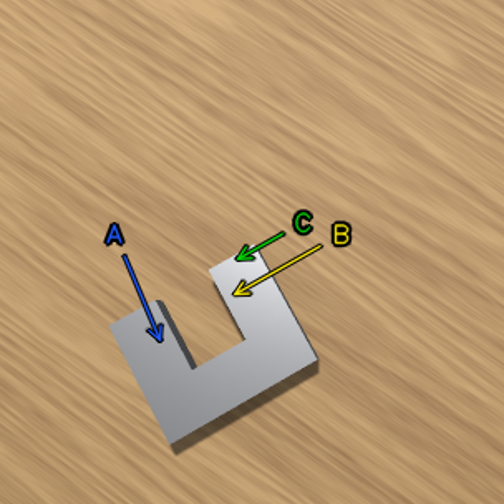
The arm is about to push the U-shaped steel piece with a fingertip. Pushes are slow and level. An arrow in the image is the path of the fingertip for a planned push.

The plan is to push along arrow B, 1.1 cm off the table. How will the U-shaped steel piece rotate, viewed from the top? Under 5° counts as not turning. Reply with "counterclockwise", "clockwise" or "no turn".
counterclockwise
